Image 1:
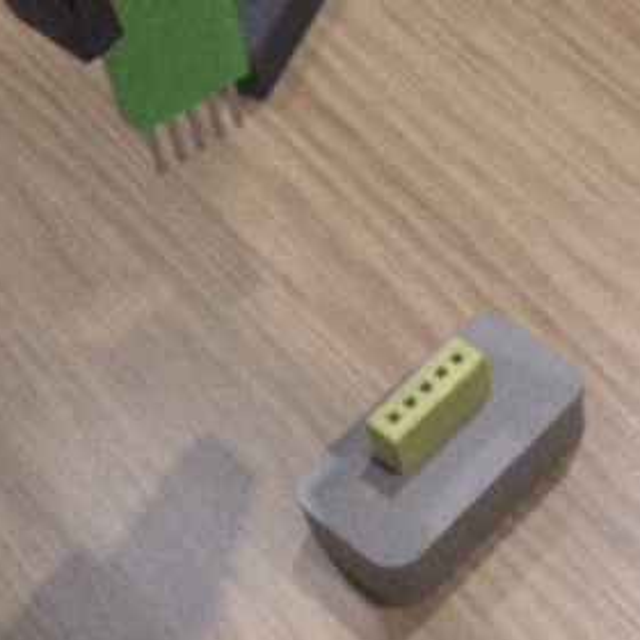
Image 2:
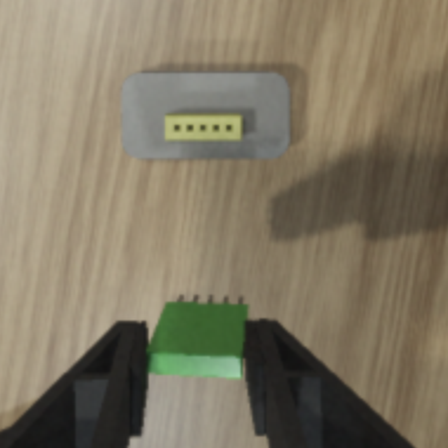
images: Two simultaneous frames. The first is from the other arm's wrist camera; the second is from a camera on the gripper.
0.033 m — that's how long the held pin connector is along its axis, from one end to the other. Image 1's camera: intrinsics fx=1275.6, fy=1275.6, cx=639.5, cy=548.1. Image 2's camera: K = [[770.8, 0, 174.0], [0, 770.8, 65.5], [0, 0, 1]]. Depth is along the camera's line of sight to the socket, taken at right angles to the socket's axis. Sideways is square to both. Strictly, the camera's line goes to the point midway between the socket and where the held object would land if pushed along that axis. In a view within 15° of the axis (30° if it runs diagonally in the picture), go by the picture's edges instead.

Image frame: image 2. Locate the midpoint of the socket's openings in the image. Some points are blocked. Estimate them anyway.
[203, 128]
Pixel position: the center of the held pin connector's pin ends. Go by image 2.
[211, 297]
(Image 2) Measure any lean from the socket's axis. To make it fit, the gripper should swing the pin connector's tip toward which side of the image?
Left
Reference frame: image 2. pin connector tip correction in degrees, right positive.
-8
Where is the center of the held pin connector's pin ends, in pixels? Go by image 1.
[202, 148]
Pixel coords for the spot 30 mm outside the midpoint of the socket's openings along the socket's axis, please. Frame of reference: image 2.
[206, 140]
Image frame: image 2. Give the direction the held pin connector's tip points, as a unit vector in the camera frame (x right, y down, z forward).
[0.15, -0.09, 0.98]
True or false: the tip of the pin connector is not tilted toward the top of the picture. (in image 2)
False
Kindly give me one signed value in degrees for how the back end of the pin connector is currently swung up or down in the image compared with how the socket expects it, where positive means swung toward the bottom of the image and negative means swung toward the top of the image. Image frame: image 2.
+5°
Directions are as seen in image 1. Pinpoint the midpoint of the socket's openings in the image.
[425, 387]
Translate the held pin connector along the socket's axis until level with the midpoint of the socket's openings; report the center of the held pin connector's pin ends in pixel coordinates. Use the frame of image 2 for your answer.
[207, 266]
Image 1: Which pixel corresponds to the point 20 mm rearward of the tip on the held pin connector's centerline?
[165, 17]
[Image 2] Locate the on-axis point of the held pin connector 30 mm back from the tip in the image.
[195, 357]
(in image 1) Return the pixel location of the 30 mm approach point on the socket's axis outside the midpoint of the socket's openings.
[394, 256]
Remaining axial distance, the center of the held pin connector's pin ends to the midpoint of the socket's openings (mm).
26 mm
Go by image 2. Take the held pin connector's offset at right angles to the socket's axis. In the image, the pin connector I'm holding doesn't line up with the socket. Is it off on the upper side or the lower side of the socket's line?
lower
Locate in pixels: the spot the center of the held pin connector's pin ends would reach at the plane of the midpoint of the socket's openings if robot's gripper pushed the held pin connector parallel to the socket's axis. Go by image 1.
[250, 270]
